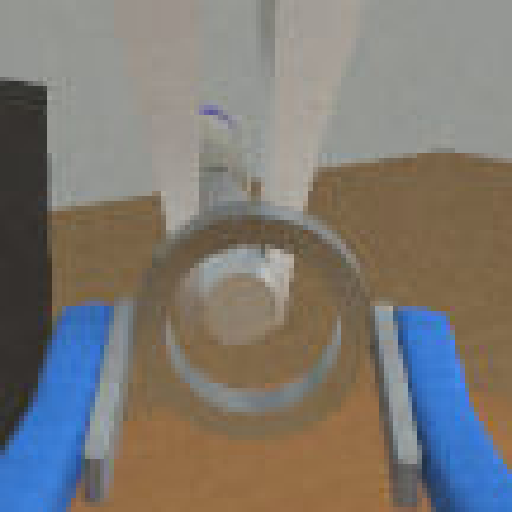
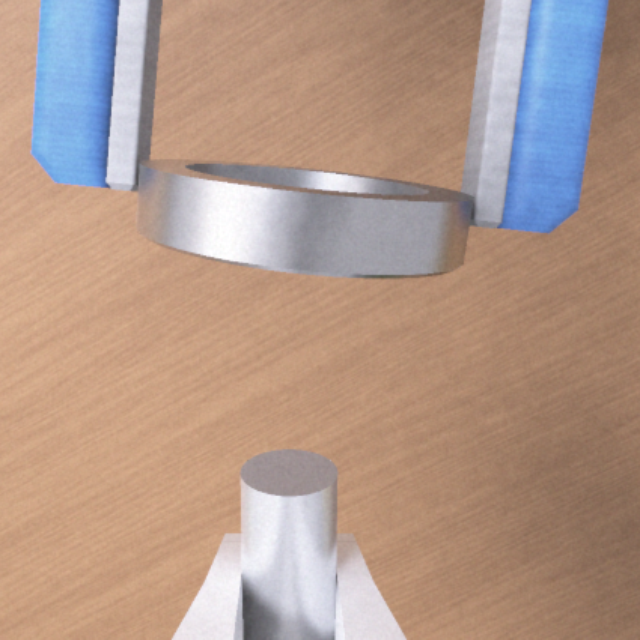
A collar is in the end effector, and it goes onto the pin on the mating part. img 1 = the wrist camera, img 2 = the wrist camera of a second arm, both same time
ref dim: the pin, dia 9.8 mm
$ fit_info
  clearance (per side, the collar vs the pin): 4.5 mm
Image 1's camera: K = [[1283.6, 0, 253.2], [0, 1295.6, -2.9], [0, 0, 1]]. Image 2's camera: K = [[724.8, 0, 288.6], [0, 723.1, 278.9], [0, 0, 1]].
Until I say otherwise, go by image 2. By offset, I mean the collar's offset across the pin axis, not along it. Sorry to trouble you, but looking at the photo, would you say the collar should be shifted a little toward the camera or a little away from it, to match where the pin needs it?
away
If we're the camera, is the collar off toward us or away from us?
toward us
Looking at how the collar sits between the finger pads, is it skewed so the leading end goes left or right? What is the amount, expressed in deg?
0 deg
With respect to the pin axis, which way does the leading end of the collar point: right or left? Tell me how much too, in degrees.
left, 6 deg
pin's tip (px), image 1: (240, 308)
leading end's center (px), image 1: (253, 311)
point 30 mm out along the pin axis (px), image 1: (264, 417)
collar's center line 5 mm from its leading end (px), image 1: (253, 330)
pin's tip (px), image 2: (289, 471)
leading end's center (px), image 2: (300, 242)
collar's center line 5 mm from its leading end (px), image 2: (306, 179)
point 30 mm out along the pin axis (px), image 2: (289, 170)
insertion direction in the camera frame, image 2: [0.00, 0.97, 0.22]
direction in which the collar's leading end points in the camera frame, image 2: [-0.10, 0.97, 0.21]
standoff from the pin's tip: 25.1 mm
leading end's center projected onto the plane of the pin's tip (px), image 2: (299, 527)
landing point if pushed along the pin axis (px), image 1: (234, 234)
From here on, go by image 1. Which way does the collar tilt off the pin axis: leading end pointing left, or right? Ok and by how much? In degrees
right, 6 deg
